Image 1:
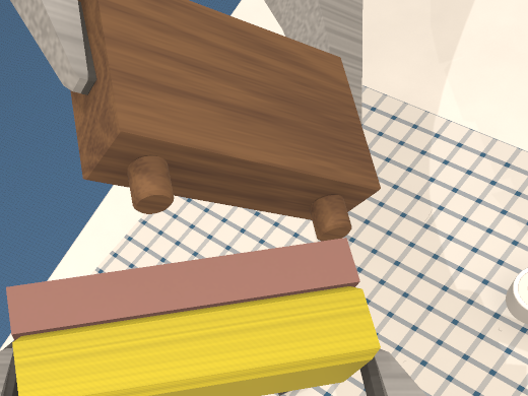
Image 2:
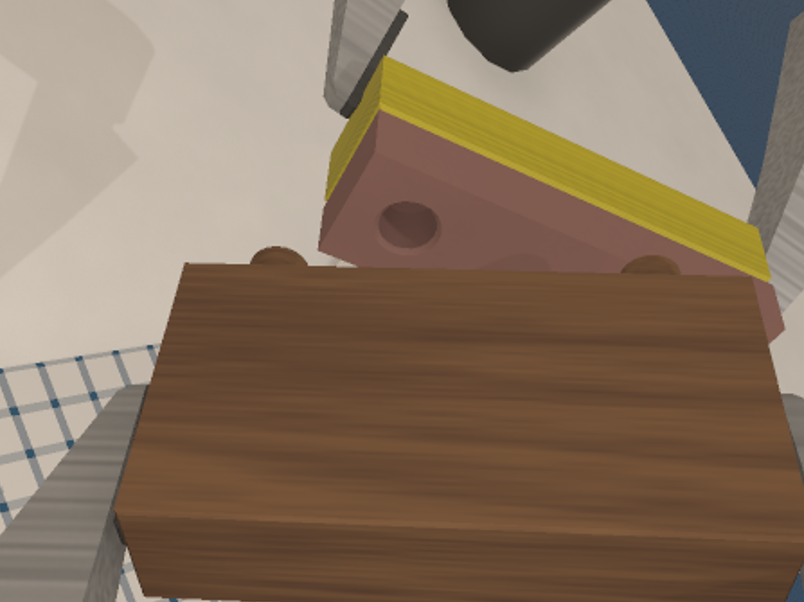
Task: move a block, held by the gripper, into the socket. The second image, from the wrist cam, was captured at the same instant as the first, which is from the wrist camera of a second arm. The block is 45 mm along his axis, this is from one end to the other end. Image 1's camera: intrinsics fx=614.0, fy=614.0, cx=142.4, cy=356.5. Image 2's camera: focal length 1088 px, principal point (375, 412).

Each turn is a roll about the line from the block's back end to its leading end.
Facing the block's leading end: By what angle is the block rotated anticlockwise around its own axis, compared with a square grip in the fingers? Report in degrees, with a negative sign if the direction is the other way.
0
